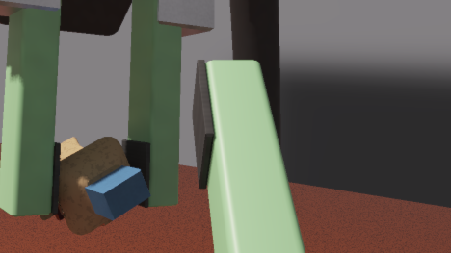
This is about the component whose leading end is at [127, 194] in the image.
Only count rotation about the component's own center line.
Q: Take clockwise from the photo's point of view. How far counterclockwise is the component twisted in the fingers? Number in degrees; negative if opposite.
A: 27

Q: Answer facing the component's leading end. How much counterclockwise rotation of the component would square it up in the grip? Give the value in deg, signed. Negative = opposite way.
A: -27

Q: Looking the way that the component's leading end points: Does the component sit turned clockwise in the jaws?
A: yes

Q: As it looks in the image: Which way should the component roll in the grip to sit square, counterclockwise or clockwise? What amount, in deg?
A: 27 degrees clockwise
